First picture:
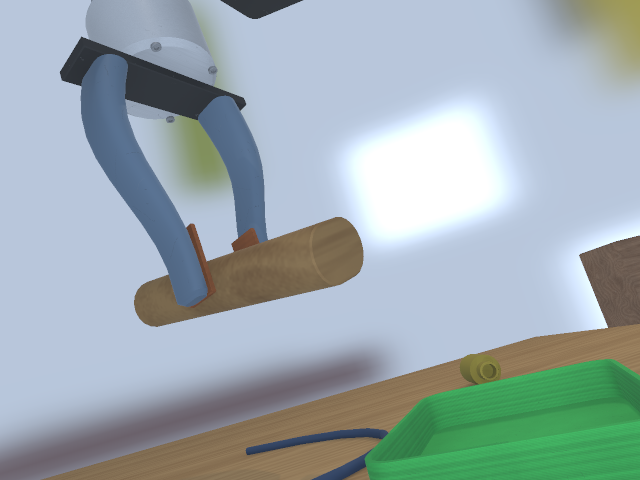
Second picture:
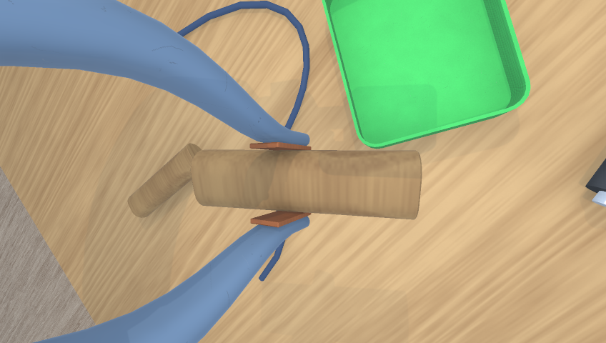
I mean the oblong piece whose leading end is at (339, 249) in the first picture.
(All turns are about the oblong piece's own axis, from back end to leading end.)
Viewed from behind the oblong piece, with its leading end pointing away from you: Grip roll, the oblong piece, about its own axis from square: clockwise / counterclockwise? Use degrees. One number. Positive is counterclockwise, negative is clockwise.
-15

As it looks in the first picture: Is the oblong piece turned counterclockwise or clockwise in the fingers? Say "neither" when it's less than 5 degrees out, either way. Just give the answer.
counterclockwise

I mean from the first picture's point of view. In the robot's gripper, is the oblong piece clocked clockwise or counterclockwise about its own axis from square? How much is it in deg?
15 degrees counterclockwise

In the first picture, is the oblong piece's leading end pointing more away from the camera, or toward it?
toward

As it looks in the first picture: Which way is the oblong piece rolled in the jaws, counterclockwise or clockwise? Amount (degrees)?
15 degrees counterclockwise
